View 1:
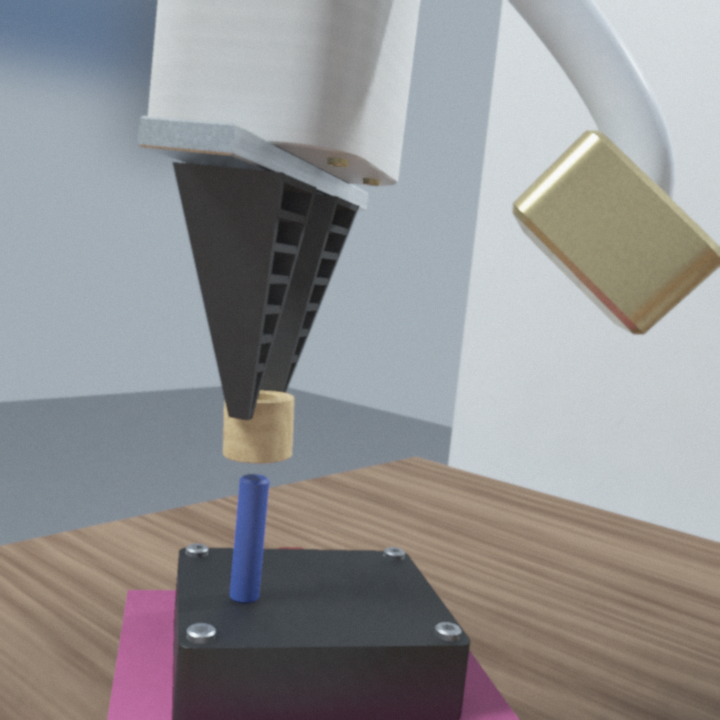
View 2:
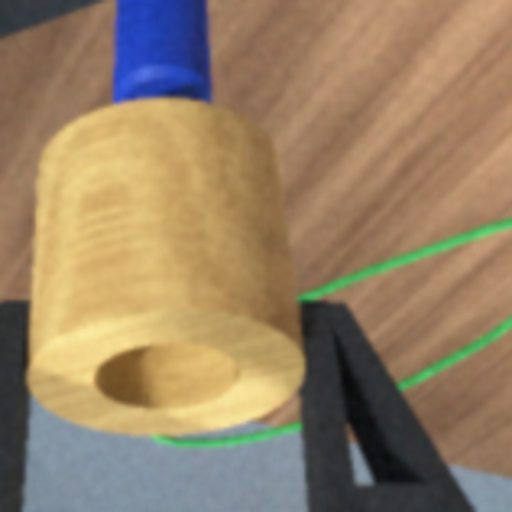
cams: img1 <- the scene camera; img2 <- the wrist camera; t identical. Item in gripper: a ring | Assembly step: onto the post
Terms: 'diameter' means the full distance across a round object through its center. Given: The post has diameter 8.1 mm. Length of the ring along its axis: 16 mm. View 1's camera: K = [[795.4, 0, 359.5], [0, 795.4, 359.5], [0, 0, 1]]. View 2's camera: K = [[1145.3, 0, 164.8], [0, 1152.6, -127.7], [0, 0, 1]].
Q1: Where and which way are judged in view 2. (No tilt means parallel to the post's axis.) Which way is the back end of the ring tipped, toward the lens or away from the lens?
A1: Away from the lens

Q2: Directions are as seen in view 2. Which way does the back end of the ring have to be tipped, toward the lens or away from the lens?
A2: Toward the lens
